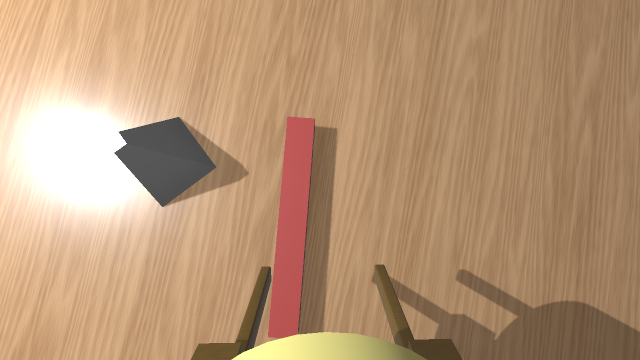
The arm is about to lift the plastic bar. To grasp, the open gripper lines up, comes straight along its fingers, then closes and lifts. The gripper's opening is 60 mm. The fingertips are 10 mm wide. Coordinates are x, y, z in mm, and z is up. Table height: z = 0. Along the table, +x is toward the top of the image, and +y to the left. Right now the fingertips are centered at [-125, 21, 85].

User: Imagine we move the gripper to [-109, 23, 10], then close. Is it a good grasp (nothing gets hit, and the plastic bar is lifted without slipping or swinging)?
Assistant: No

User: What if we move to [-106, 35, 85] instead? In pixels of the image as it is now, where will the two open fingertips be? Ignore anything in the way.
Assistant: [248, 241] and [350, 239]

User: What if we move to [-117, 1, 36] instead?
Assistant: [308, 250] and [389, 249]

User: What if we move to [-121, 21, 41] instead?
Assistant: [280, 256] and [363, 254]

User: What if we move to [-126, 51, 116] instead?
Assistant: [200, 288] and [324, 286]
